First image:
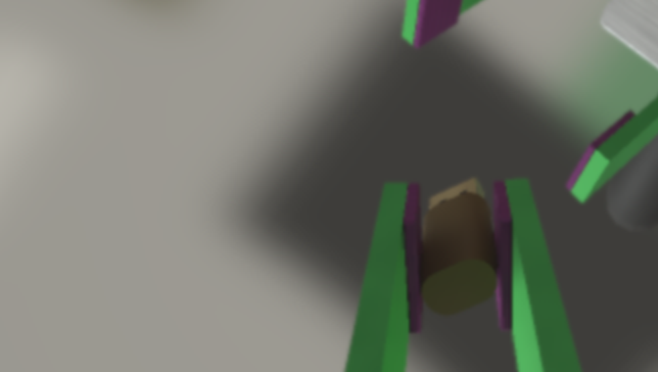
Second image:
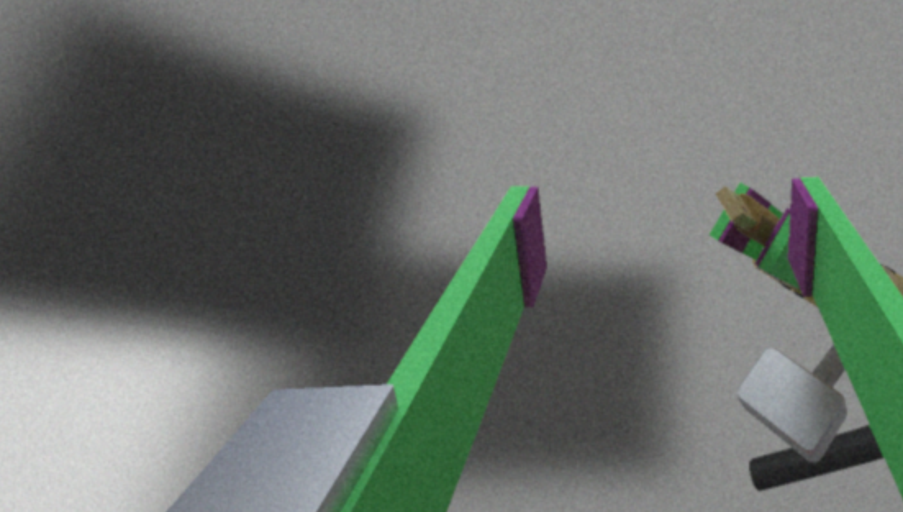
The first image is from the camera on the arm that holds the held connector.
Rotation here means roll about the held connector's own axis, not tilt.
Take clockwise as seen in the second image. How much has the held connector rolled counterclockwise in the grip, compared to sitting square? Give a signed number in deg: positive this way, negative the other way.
-25
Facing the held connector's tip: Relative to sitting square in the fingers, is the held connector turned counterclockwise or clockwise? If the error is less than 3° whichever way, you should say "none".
clockwise
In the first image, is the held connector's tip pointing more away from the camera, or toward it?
away
